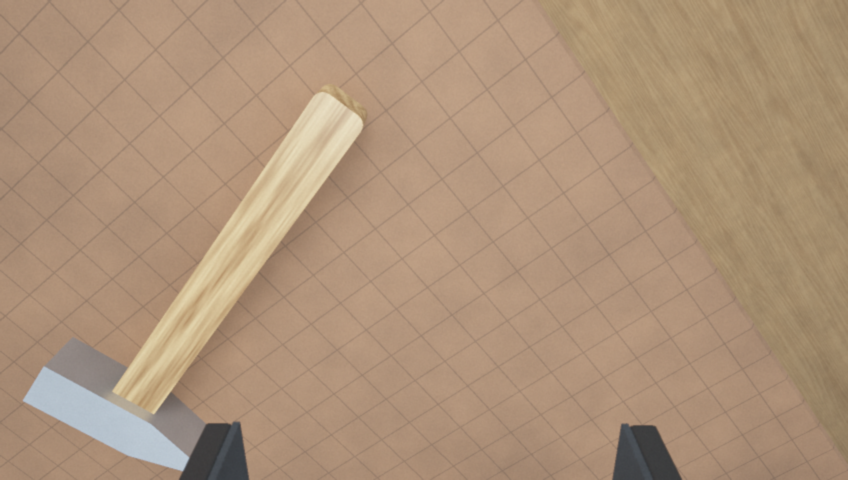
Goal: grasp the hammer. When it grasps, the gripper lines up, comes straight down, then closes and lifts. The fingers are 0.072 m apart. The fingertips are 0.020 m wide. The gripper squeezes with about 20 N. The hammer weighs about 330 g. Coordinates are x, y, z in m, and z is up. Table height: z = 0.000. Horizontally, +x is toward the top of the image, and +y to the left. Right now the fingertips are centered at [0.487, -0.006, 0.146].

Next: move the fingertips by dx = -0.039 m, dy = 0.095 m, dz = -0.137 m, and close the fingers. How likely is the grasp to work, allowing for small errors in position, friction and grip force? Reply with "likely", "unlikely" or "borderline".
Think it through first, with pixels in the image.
Open fingertips: [124, 295] and [291, 295]
Their height above the table: 0.009 m
Way in: clear.
The fingers overlap it by 0.008 m from their tips.
Width at the pads: 0.041 m
Once gripped, the pads press on it head-on.
Weight: about 330 g
Center of mass: [132, 392], 0.065 m horizontally from the middle of where it's gripped
The pads can hold that.
Answer: likely

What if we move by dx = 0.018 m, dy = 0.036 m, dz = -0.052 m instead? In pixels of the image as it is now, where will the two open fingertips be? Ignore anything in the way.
[159, 260] and [432, 261]

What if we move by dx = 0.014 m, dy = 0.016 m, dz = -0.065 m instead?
[247, 254] and [500, 254]

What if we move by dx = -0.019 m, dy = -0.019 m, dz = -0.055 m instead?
[371, 372] and [618, 373]

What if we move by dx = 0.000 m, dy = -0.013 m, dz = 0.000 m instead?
[313, 462] and [680, 464]

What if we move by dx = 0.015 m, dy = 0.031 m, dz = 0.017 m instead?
[17, 466] and [463, 468]
